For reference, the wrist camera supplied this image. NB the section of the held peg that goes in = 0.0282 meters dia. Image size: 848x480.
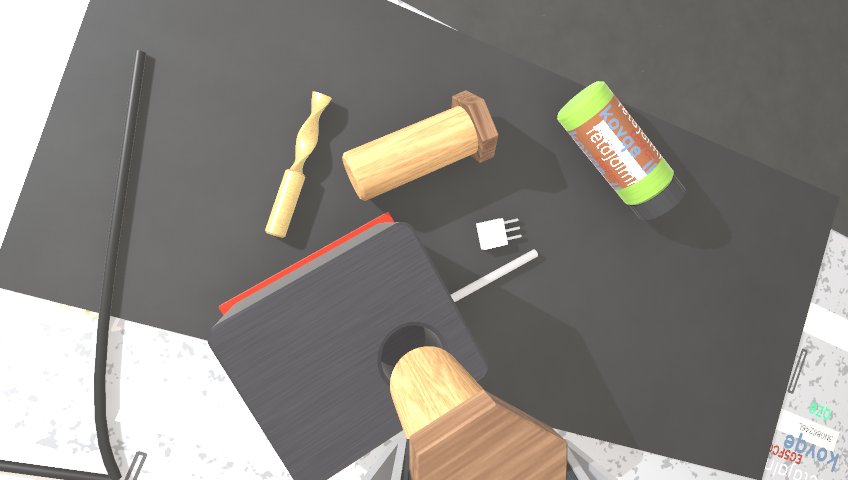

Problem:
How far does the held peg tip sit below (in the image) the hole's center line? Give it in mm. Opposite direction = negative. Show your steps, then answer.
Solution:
Tip at (426, 381), hole at (413, 358)
Gap along the axis ≈ 34.1 mm
Pushed straight in, it lands at (408, 358)
Its miss has a component of 0.0 px up in the image
Scale that way ≈ 2.22 px/mm
Offset = 0.0 / 2.22 = 0.0 mm
Answer: 0.0

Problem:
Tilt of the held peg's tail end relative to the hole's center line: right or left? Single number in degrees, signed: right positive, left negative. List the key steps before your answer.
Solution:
Tip at (426, 381)
50 mm back along its center line: (459, 436)
If it were straight, that would be at (466, 435)
The difference has a component of 6.9 px left
At about 3.4 px/mm, that's 6.9 / 3.4 = 2.0 mm
Its tail end leans asin(2.0 / 50) = 2° that way, so its tip points right
Answer: -2

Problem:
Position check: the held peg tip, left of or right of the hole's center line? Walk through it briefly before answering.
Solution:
Tip at (426, 381), hole at (413, 358)
Gap along the axis ≈ 34.1 mm
Pushed straight in, it lands at (408, 358)
Its miss has a component of 5.0 px left
Scale that way ≈ 2.19 px/mm
Offset = 5.0 / 2.19 = 2.3 mm
Answer: left
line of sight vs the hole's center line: 19 deg
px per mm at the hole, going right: 2.2
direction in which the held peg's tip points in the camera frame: [-0.19, -0.02, 0.98]
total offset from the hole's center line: 2.3 mm
